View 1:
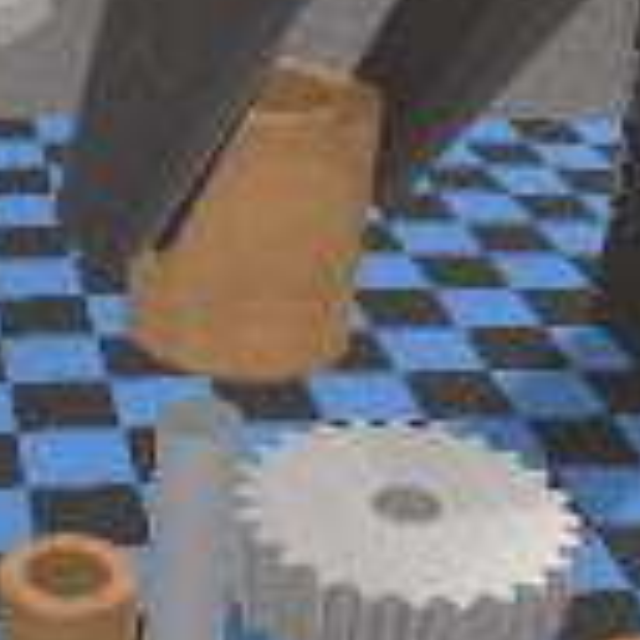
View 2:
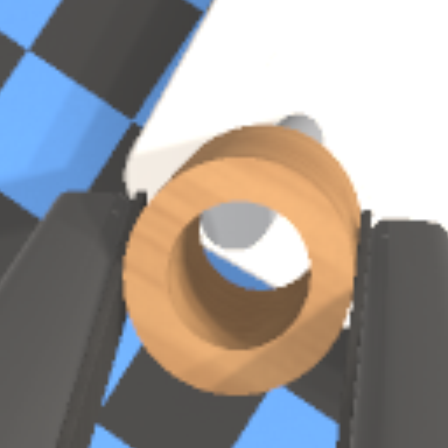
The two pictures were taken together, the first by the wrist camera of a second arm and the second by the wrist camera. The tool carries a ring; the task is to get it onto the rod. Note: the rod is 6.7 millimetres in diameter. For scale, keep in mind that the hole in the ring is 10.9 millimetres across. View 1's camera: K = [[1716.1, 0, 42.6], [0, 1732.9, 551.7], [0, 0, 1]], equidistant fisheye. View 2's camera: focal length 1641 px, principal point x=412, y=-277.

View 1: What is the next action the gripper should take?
Tilt the ring's tail end 2° left, pivoting on its leading end. Shift the ring 2.4 mm left and 2.2 mm closer to the camera. Then slide it straight on.
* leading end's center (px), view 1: x=236, y=330
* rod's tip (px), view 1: x=199, y=415
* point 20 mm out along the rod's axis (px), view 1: x=215, y=172
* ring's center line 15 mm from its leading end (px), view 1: x=256, y=147
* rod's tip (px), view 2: x=235, y=212
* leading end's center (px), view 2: x=262, y=225
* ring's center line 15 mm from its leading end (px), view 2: x=244, y=262
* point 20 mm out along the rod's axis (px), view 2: x=202, y=250
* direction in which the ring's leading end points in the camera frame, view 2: [0.00, 0.11, 0.99]
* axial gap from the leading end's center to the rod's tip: 6.5 mm
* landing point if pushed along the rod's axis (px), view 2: x=270, y=214
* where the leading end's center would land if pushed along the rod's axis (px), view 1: x=230, y=404
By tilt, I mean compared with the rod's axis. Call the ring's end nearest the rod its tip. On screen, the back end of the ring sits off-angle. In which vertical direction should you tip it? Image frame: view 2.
Up
